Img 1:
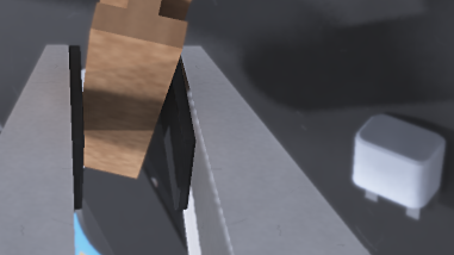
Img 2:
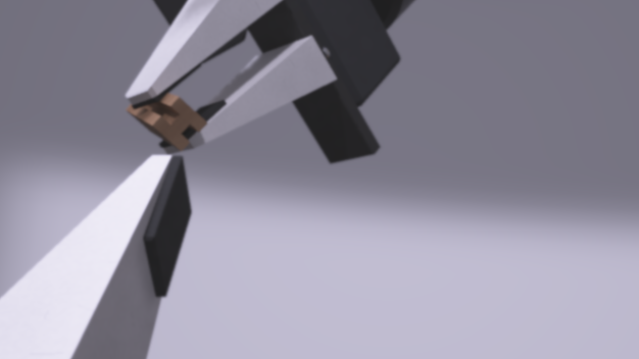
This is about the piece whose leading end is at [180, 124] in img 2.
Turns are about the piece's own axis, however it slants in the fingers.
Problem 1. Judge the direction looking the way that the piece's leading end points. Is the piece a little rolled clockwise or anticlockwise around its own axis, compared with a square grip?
Clockwise
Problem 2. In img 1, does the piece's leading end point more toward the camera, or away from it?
Away
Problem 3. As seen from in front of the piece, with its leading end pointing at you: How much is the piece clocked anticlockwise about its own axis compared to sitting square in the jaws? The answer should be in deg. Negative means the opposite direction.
+13
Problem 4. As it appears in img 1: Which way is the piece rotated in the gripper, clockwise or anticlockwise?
Clockwise
